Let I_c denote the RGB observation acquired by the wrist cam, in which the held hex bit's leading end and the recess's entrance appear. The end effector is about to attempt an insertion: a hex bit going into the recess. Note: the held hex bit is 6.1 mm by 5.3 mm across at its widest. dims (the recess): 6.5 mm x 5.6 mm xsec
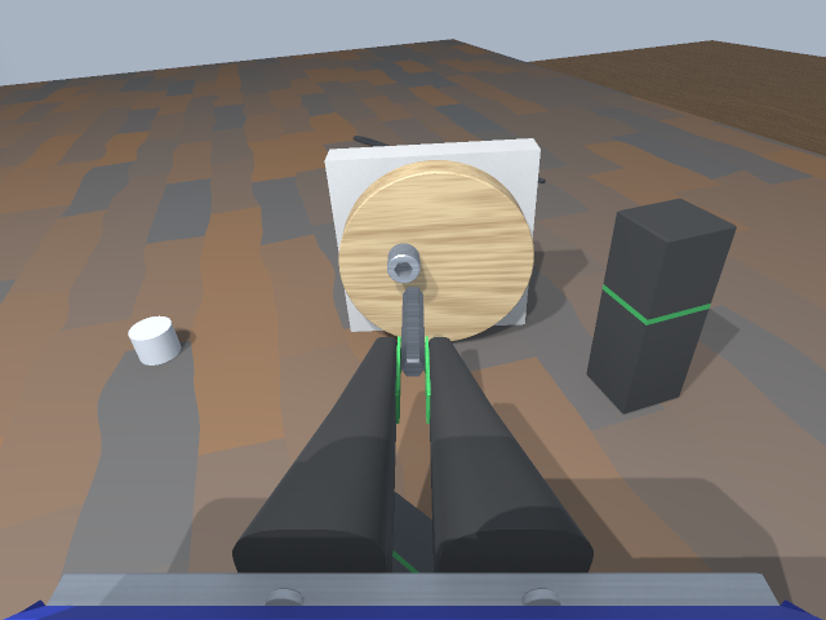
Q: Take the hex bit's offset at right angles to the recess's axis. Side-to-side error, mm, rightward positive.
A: 3.1 mm
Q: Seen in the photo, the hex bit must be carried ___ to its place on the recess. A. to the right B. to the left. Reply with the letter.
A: B
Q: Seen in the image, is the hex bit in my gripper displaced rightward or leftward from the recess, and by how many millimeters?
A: Rightward, 3.1 mm
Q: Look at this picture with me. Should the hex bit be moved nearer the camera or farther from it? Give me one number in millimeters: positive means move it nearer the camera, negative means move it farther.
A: -3.3 mm
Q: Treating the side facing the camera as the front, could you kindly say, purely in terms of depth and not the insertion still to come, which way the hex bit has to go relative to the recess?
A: Toward the back
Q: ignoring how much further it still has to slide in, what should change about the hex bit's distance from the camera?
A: make it farther
